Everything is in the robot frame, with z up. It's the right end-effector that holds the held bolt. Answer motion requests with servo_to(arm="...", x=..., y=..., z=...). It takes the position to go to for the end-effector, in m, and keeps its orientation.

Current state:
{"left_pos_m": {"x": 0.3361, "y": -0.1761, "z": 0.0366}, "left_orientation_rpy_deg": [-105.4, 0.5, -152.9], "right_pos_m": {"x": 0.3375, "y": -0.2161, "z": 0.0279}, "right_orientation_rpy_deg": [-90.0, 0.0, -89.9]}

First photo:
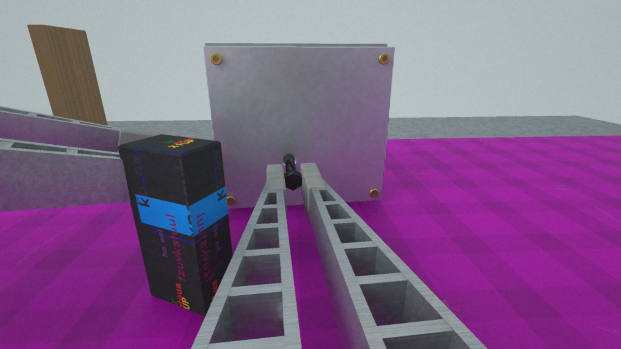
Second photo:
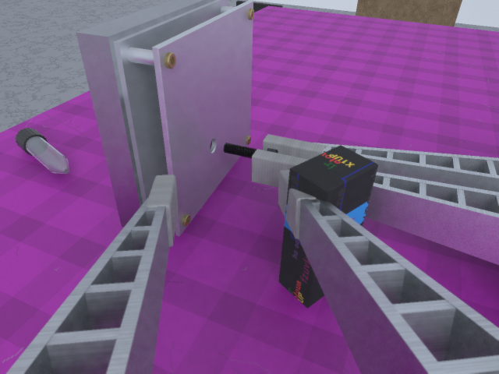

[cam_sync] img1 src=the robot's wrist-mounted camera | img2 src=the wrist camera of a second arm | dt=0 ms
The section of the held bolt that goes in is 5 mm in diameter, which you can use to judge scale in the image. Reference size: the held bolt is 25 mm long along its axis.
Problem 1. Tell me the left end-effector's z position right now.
0.0366
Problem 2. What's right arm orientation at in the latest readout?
[-90.0, 0.0, -89.9]
